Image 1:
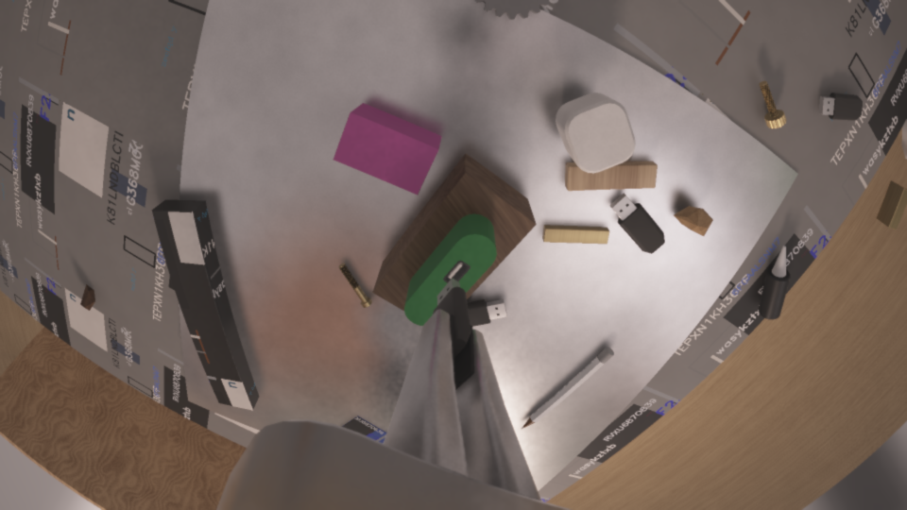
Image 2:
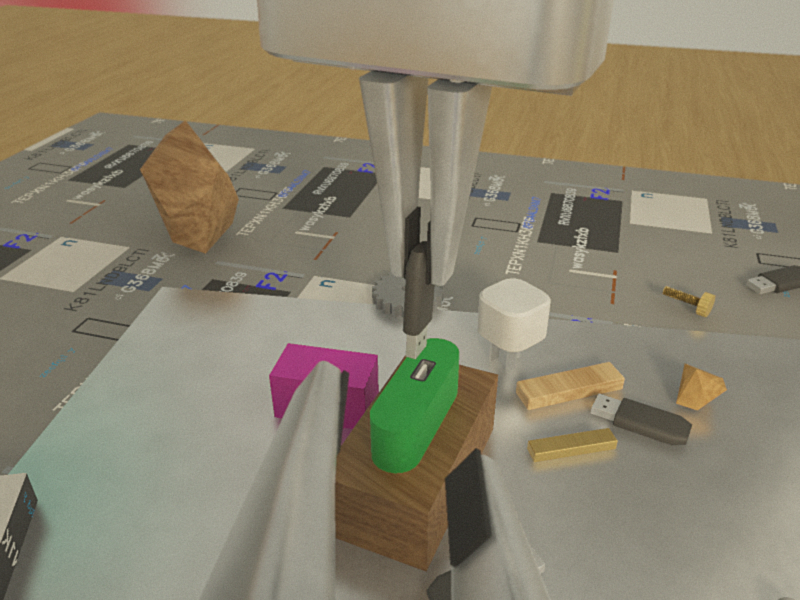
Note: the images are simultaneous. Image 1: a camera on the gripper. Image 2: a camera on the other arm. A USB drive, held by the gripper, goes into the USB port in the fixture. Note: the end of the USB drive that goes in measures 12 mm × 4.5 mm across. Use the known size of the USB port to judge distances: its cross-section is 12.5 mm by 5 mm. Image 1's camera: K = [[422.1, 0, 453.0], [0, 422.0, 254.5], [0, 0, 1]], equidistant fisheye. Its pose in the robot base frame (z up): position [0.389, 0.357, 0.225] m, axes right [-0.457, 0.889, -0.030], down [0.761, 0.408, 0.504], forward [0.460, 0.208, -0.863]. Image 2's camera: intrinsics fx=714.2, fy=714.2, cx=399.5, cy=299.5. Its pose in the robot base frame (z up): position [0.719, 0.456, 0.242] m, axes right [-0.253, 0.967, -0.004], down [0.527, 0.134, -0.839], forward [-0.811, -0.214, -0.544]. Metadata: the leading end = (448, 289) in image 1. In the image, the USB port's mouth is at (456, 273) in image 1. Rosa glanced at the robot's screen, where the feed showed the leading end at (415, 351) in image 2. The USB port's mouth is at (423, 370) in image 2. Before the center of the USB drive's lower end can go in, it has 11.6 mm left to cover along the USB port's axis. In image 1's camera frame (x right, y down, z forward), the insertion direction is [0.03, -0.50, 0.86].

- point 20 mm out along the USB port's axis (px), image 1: (455, 297)
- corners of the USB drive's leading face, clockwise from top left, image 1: (451, 277), (459, 282), (444, 300), (436, 296)
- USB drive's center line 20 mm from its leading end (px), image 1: (449, 312)
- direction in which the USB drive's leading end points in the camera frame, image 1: [-0.04, -0.42, 0.90]
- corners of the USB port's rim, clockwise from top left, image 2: (423, 360), (434, 363), (423, 380), (411, 377)
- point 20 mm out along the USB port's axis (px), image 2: (423, 331)
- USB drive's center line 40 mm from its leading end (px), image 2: (421, 261)
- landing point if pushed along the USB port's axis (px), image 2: (415, 373)
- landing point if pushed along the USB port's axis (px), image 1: (449, 275)
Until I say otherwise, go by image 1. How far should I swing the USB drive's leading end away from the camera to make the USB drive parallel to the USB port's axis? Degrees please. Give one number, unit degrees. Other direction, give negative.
-5
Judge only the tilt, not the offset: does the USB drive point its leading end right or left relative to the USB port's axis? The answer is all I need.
left
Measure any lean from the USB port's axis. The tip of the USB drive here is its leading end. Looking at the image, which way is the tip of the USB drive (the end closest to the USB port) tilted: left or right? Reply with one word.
left
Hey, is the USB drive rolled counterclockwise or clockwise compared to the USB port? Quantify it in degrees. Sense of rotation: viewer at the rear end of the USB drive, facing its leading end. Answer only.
0°
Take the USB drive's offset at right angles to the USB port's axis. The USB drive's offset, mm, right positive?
-3.5 mm
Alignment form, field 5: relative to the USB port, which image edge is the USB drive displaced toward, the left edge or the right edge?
Left edge
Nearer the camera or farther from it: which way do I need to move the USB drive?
Nearer the camera.
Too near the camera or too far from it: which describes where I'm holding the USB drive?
Too far from it.
